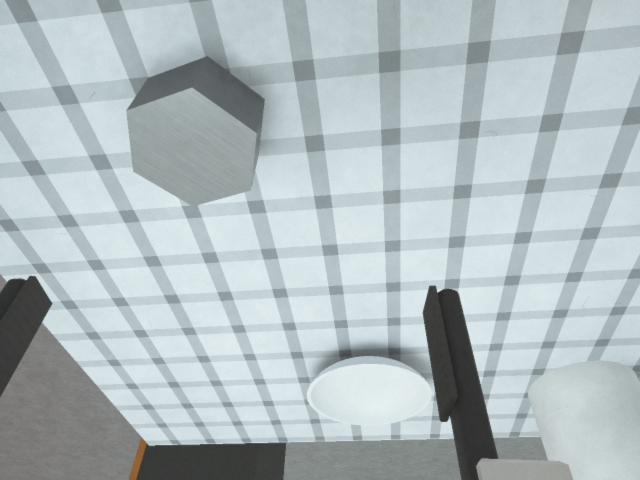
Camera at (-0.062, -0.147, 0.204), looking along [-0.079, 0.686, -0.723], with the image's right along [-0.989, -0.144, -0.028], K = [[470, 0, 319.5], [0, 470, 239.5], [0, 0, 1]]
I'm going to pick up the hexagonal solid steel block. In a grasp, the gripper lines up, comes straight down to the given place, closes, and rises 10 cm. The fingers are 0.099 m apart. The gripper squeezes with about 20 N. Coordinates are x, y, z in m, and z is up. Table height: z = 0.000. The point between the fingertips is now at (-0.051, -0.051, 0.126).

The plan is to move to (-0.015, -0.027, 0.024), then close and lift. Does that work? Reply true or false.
true

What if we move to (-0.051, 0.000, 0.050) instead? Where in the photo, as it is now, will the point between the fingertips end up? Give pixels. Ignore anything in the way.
(259, 232)

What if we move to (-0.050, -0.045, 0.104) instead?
(240, 247)
